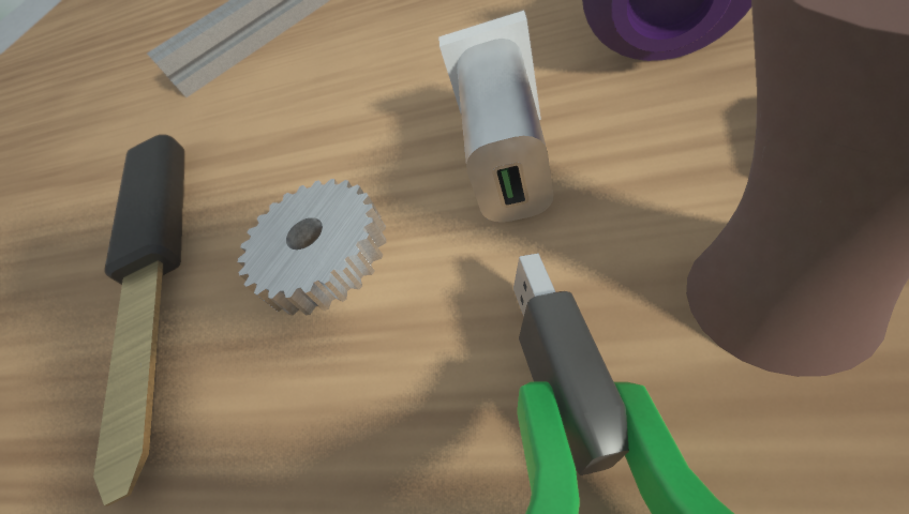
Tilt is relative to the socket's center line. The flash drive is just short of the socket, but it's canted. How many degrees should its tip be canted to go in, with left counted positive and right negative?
-10°
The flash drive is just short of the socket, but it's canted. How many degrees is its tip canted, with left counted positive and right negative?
+10°
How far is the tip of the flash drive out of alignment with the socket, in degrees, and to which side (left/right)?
10 degrees, left
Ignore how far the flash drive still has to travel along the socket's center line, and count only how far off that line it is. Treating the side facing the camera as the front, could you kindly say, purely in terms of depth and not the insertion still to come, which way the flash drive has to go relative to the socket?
Toward the front
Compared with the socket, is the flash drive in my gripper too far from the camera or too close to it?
It's too far from the camera.
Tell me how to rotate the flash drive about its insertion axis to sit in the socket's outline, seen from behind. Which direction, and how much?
Counterclockwise, 16 degrees
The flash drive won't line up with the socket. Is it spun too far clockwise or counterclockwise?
It's spun 16° too far clockwise.
